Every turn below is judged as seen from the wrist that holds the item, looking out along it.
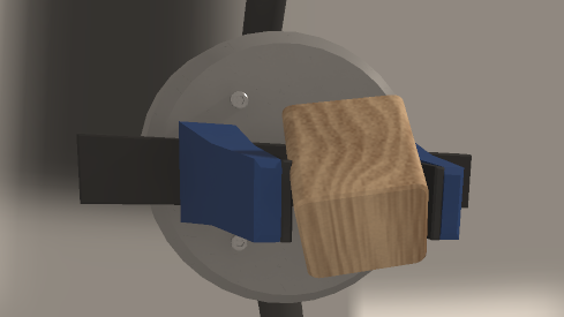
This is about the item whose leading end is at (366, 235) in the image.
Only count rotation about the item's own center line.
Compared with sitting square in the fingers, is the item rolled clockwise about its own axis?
yes
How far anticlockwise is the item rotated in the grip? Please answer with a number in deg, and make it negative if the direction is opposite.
-17
